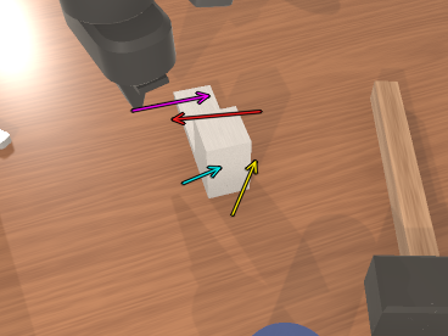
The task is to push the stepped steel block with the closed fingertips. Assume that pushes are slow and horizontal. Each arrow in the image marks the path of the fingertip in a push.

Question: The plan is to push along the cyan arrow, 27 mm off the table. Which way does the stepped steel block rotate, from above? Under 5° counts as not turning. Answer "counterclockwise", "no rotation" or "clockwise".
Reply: counterclockwise
